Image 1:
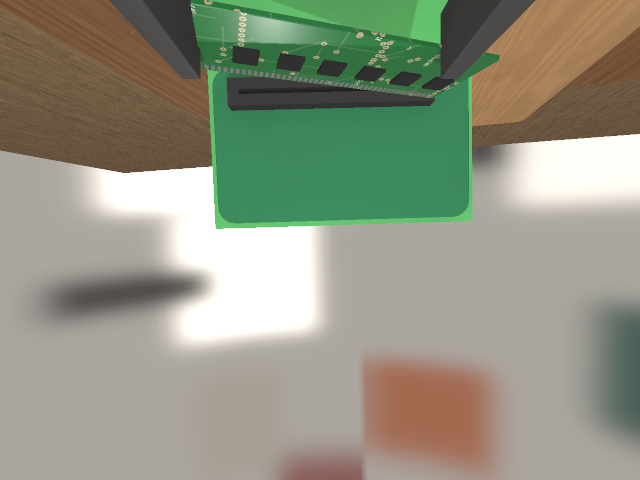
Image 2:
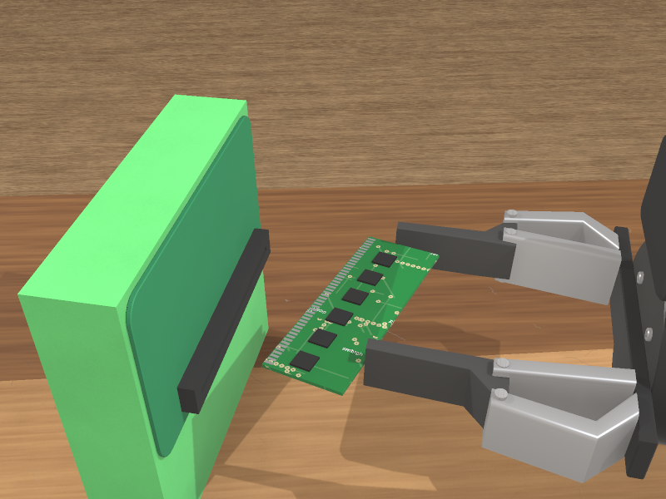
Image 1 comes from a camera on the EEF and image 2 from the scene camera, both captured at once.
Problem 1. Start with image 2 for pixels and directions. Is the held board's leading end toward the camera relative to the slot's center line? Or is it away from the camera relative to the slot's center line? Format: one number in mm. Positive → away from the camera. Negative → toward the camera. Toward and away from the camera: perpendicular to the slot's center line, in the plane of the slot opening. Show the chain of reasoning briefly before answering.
Image 2: leading end at (320, 295), slot at (237, 312)
Image 1: leading end at (330, 83), slot at (331, 89)
Let g be the gap along the axis, d the offset away from image 2's camera, and s the offset downward in image 2
s ≈ -11.5 mm
In image 2 it looks 32.9 mm out along the axis: 0.96 g + 0.28 d = 32.9
In image 1 it looks -0.8 mm across the axis (right is positive): -0.82 d + 0.57 s = -0.8
Solving: g = 36.3 mm, d = -7.0 mm
Answer: -7.0

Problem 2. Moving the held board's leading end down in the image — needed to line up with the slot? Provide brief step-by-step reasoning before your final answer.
Leading end at (320, 295), slot at (237, 312)
Gap along the axis ≈ 36.5 mm
Pushed straight in, it lands at (236, 285)
Its miss has a component of 27.0 px up in the image
Scale that way ≈ 2.35 px/mm
Offset = 27.0 / 2.35 = 11.5 mm
Answer: yes

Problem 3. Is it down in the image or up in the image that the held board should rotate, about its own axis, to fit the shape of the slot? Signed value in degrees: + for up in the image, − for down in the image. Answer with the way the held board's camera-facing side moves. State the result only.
-1

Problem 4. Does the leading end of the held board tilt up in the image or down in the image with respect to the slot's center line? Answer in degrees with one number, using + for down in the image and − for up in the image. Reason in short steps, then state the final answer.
Leading end at (320, 295)
30 mm back along its center line: (385, 315)
If it were straight, that would be at (391, 304)
The difference has a component of 12.0 px down in the image
At about 2.48 px/mm, that's 12.0 / 2.48 = 4.8 mm
Its tail end leans asin(4.8 / 30) = 9° that way, so its leading end points up in the image
Answer: -9

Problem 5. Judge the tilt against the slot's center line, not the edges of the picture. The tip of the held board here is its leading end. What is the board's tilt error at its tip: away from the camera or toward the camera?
The tip is off by 13° away from the camera.

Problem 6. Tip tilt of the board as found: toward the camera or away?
As found, the tip is tilted 13° away from the camera.
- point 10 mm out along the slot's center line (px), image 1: (332, 79)
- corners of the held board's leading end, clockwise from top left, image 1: (209, 65), (427, 93), (427, 97), (209, 70)
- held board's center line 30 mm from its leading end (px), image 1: (362, 41)
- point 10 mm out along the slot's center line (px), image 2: (259, 315)
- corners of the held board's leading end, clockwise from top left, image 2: (366, 239), (366, 241), (264, 363), (264, 360)
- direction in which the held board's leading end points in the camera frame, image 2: [-0.88, -0.24, 0.40]
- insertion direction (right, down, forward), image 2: [-0.98, -0.11, 0.18]
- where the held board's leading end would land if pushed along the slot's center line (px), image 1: (327, 116)

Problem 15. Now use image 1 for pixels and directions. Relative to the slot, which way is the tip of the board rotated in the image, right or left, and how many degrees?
Left, 16 degrees

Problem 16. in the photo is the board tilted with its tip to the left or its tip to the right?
left
